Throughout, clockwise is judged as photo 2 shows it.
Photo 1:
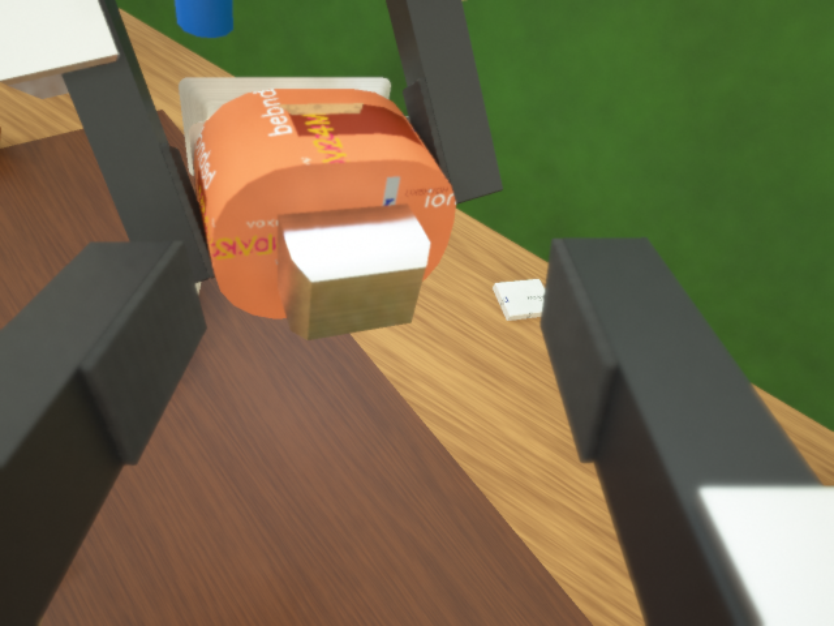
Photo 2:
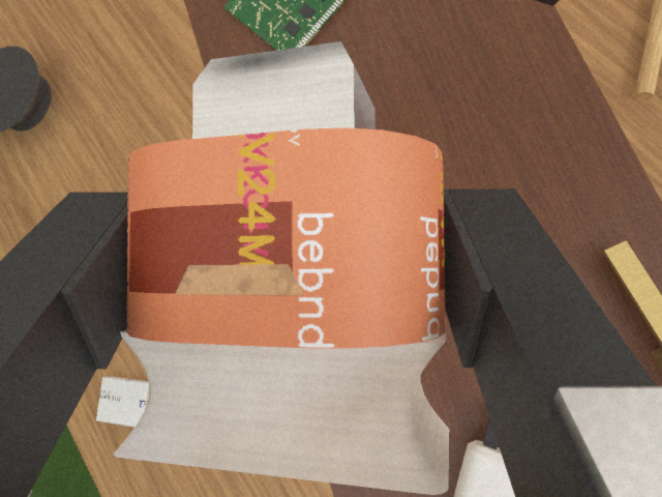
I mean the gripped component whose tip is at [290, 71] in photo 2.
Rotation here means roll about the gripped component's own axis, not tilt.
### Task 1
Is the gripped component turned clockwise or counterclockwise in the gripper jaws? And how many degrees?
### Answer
counterclockwise, 14°
